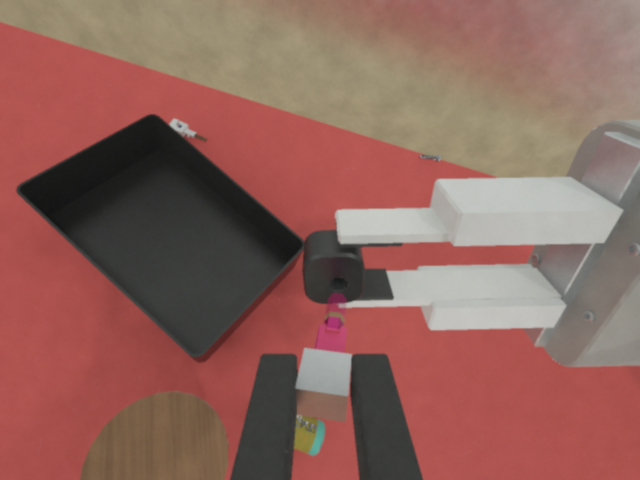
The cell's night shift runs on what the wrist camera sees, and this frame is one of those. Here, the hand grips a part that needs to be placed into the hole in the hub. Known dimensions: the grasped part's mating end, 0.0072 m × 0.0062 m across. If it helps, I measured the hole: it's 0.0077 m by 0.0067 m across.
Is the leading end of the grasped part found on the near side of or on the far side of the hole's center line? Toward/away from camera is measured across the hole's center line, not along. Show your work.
Leading end at [337, 298], hole at [338, 284]
Gap along the axis ≈ 5.7 mm
Pushed straight in, it lands at [336, 288]
Its miss has a component of 3.8 px to the far side
Scale that way ≈ 1.88 px/mm
Offset = 3.8 / 1.88 = 2.0 mm
Answer: far side
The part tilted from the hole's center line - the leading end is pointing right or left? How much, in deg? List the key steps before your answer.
Leading end at [337, 298]
30 mm back along its center line: [326, 368]
If it were straight, that would be at [342, 369]
The difference has a component of 15.0 px left
At about 3.27 px/mm, that's 15.0 / 3.27 = 4.6 mm
Its tail end leans asin(4.6 / 30) = 9° that way, so its leading end points right
Answer: right, 9 degrees
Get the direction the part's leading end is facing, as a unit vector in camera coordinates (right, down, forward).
[0.15, -0.57, 0.81]
